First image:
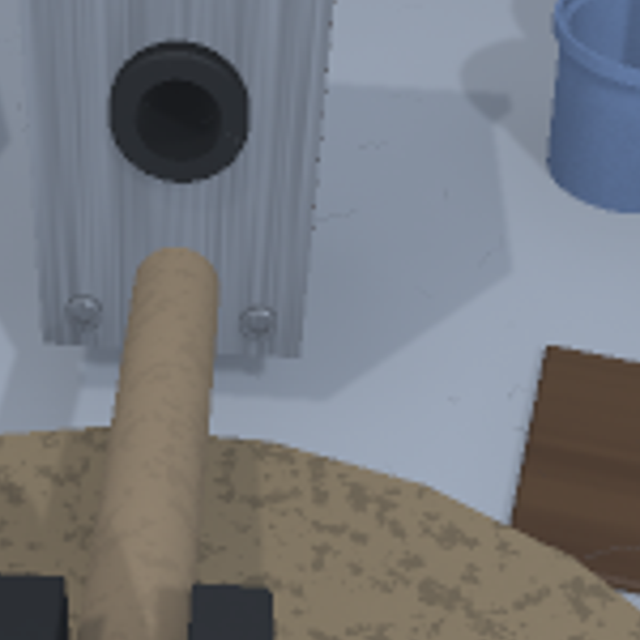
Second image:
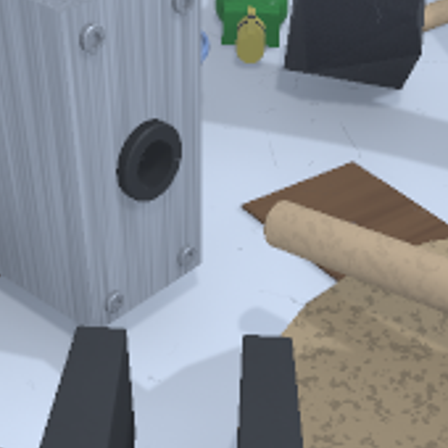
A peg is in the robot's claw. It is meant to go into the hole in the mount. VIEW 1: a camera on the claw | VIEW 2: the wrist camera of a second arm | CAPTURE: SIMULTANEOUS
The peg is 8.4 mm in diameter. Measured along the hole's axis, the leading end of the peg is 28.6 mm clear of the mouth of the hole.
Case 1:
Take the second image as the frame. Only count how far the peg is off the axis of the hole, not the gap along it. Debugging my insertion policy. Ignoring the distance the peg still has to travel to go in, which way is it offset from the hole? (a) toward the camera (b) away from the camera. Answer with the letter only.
b
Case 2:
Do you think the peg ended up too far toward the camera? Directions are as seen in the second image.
No
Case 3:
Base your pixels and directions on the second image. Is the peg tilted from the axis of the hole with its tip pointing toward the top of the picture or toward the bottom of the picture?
Down
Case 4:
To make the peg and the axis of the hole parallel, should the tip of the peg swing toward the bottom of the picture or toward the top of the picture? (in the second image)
Up
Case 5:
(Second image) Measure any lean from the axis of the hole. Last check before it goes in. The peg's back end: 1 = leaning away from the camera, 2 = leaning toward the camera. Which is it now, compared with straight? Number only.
2
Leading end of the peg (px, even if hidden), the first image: (177, 284)
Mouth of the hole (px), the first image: (178, 121)
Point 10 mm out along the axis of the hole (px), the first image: (173, 172)
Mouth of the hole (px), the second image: (155, 164)
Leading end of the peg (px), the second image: (277, 222)
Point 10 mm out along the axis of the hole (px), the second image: (194, 184)
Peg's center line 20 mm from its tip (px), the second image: (369, 256)
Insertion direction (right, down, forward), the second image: [-0.77, -0.48, 0.41]
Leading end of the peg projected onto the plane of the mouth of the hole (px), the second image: (160, 164)
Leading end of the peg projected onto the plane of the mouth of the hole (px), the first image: (191, 126)
